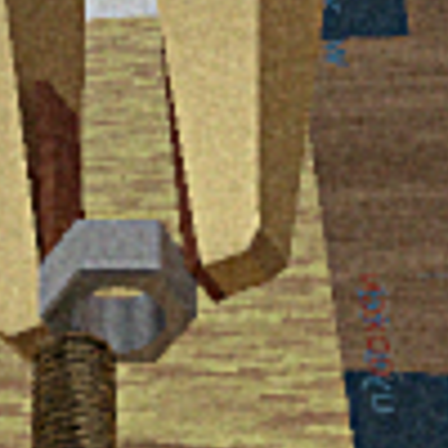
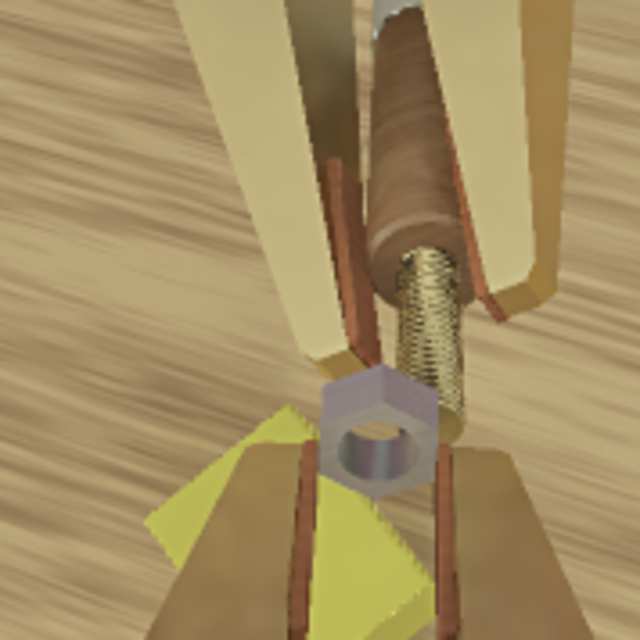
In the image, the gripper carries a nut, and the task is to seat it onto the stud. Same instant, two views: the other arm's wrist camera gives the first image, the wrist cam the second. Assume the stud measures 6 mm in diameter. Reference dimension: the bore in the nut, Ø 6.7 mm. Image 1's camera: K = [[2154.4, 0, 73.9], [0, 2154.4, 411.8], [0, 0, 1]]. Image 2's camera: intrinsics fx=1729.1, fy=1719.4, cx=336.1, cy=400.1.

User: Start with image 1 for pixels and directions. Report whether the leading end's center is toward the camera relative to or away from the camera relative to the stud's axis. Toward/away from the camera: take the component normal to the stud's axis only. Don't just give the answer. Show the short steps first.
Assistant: Image 1: leading end at x=118, y=320, stud at x=74, y=355
Image 2: leading end at x=378, y=411, stud at x=430, y=426
Let g be the gap along the axis, d the offset away from image 1's camera, and s the offset to the right in image 1
s ≈ 3.1 mm
In image 1 it looks 2.5 mm out along the axis: 0.75 g - 0.66 d + 0.01 s = 2.5
In image 2 it looks -1.3 mm out along the axis: 0.67 g + 0.67 d + 0.31 s = -1.3
Solving: g = 0.2 mm, d = -3.5 mm
Answer: toward
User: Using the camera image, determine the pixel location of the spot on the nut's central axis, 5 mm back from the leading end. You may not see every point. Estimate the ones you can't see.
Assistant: x=117, y=267
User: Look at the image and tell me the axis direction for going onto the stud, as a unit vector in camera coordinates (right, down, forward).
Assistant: [0.00, 0.77, -0.64]
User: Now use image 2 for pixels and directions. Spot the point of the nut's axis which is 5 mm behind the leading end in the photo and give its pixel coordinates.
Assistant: x=377, y=451
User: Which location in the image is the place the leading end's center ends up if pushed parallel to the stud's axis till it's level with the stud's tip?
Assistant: x=378, y=409
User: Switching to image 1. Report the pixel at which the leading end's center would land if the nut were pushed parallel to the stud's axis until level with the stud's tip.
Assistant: x=118, y=321
